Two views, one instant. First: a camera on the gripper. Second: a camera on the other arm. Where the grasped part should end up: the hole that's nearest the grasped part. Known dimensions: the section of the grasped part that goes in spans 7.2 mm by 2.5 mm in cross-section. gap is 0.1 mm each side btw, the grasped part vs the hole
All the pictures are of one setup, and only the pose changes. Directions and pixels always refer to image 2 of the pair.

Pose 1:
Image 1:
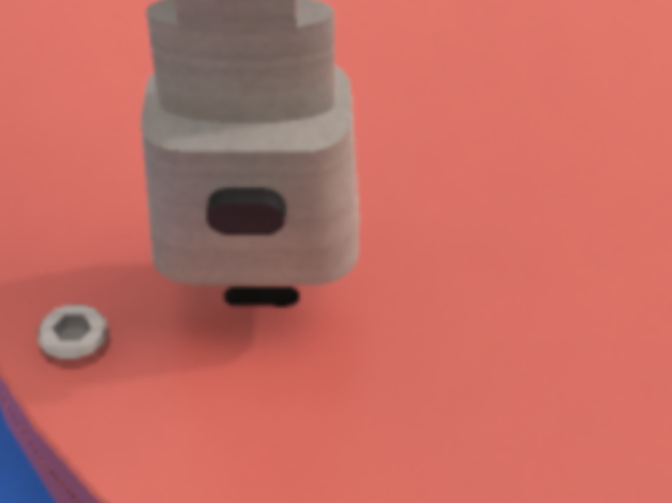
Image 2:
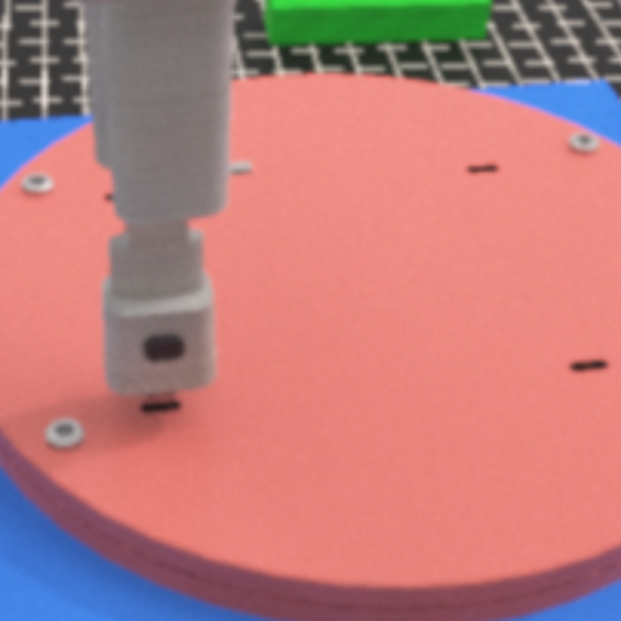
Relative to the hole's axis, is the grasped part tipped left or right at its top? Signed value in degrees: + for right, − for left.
0

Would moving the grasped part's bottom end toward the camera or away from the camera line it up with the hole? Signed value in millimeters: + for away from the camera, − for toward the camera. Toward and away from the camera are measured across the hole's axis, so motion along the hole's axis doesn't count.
0.1

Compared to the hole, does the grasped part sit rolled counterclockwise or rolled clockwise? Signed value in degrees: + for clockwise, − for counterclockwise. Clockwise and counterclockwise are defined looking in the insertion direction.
0

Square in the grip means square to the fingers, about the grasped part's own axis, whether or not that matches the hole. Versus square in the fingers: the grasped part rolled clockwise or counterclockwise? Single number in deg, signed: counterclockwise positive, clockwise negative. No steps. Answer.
-6
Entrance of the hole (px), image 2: (161, 406)

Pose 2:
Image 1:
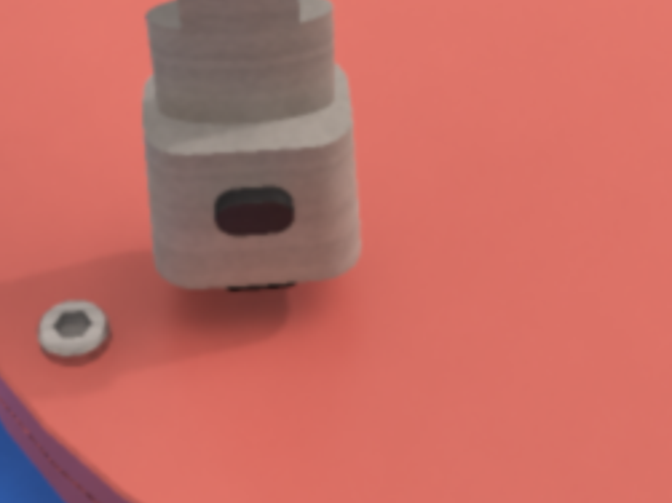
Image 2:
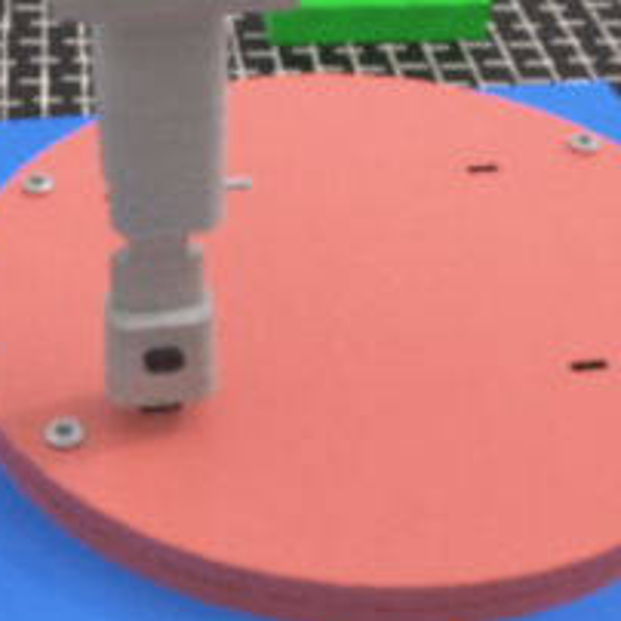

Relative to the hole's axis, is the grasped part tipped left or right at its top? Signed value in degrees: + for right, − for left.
0

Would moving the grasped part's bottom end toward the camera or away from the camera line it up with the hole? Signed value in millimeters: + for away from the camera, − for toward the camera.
0.0

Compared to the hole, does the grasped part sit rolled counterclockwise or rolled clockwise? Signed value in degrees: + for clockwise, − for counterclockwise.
0

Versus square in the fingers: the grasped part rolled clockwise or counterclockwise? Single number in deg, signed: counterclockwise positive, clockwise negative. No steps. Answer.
0
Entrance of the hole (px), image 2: (161, 406)

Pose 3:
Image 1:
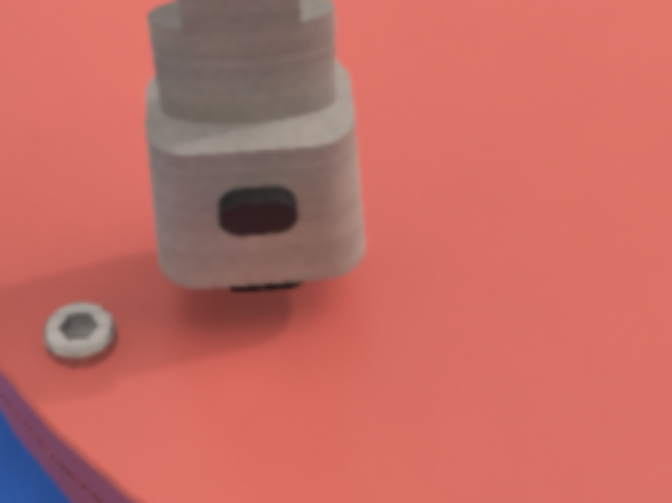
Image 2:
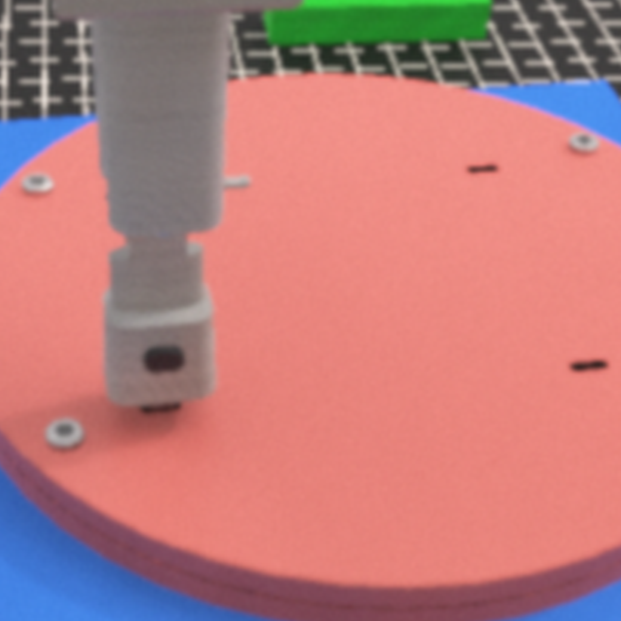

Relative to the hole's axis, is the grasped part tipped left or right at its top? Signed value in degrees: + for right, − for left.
0

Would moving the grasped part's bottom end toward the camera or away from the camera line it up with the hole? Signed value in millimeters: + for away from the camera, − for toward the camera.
0.1

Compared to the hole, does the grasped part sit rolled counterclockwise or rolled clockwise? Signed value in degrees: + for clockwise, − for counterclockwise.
0

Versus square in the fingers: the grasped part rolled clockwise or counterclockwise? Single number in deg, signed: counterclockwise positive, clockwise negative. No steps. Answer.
0
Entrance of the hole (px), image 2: (161, 406)

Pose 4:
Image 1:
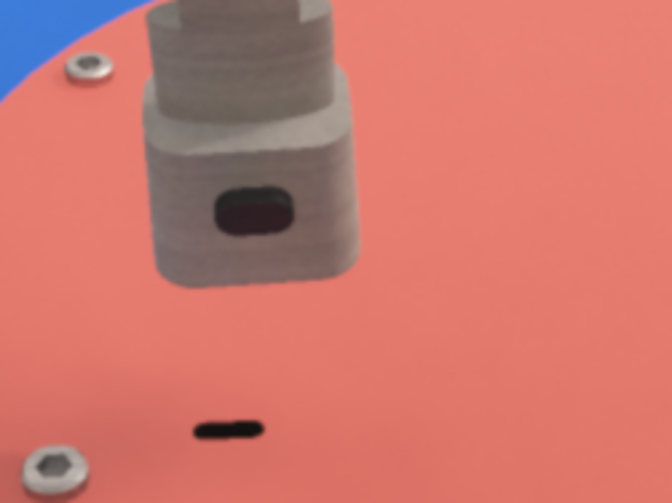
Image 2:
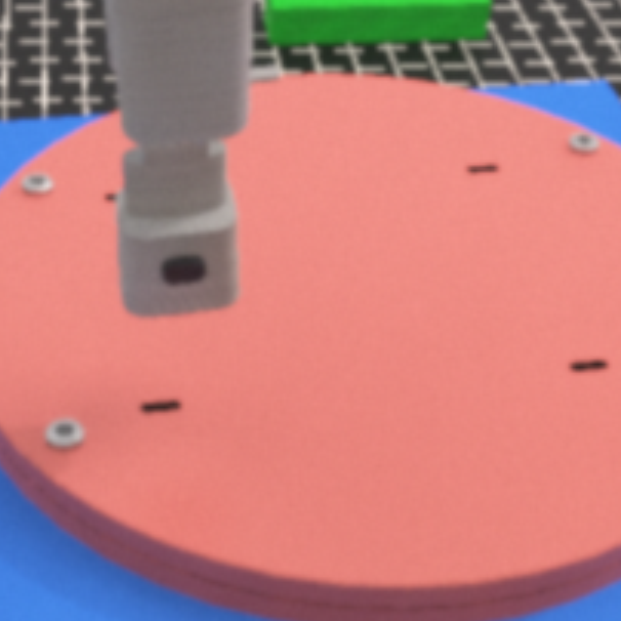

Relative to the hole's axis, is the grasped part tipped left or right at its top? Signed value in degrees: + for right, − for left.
-1

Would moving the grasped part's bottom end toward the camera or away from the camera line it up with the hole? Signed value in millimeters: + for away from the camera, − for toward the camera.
-0.6

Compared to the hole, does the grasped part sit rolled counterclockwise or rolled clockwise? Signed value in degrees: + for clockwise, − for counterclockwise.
0

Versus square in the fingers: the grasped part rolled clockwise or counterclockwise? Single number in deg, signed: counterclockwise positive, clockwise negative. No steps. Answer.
0
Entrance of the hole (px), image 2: (161, 406)

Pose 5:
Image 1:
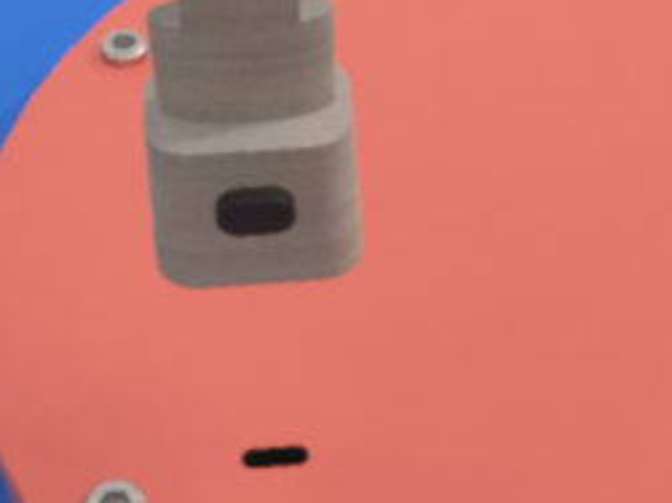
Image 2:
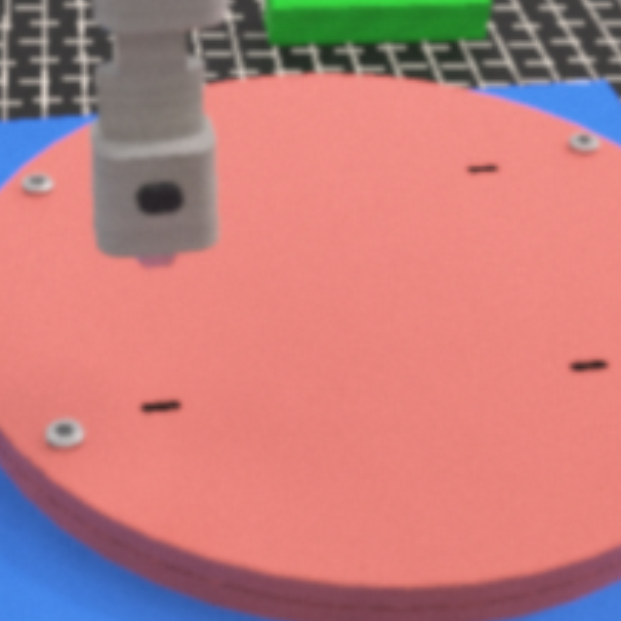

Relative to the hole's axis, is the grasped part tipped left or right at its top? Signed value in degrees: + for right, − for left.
0

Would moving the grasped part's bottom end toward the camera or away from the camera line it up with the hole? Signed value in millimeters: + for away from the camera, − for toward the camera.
0.0

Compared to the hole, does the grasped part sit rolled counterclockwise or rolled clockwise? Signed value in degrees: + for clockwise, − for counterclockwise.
0
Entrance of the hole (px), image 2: (161, 406)

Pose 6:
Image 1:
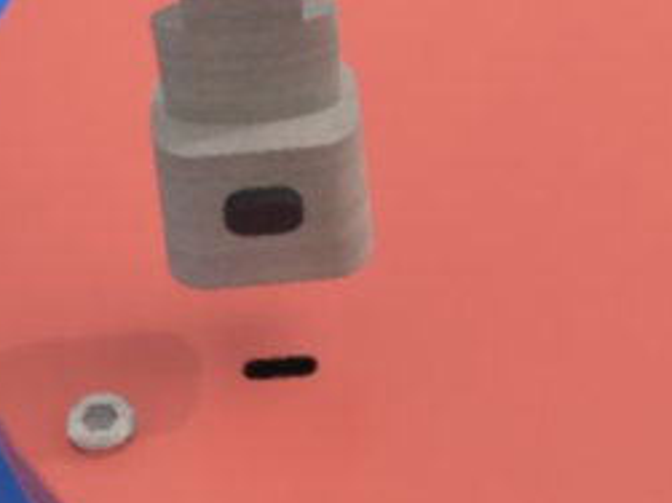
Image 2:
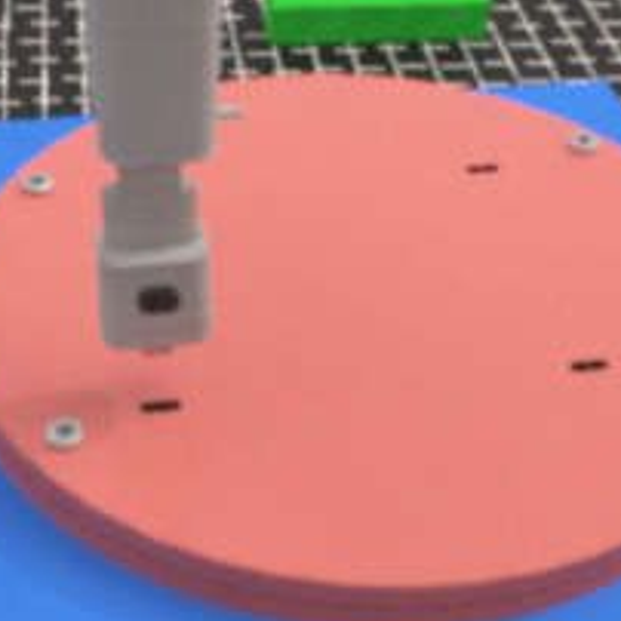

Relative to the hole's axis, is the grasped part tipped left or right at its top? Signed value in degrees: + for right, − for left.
-1

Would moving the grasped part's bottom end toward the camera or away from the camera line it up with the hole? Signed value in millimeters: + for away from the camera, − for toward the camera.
-3.5

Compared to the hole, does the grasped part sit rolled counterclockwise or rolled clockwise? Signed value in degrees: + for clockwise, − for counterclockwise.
0

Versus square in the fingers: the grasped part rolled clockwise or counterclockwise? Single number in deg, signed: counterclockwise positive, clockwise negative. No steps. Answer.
0
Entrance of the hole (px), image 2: (161, 406)
